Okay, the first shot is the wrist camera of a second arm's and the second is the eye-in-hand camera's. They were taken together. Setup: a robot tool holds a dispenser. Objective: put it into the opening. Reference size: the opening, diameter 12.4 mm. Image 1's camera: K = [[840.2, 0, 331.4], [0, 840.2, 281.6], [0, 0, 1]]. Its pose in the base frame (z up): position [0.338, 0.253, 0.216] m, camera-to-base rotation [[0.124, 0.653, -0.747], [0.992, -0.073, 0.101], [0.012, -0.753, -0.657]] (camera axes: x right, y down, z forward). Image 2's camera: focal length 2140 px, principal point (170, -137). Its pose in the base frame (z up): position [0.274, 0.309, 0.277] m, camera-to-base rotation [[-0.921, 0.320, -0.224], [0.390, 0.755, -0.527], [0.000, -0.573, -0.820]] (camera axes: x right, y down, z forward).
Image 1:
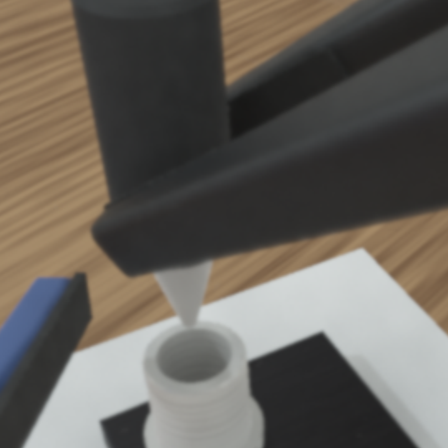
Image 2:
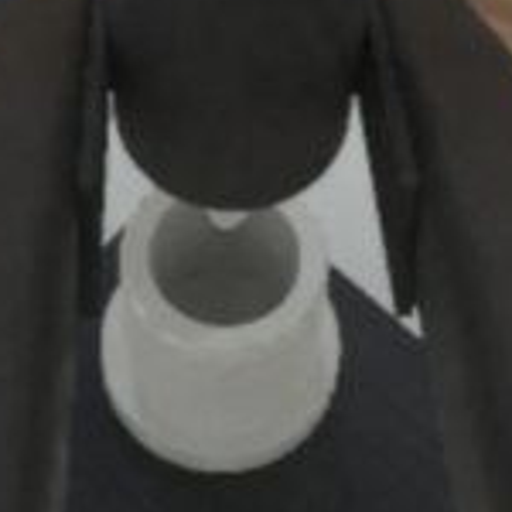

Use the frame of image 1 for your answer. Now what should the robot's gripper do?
It's lined up and straight, so guide it straight in.
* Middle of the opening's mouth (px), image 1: (194, 354)
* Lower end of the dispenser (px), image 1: (189, 322)
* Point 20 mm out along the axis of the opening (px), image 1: (181, 260)
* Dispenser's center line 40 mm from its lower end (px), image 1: (158, 93)
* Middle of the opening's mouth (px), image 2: (224, 255)
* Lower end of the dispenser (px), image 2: (226, 214)
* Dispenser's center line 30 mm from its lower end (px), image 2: (236, 18)
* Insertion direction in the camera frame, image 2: [0.00, 0.57, 0.82]
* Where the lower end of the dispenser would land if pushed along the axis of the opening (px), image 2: (224, 254)
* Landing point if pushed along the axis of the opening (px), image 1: (194, 354)
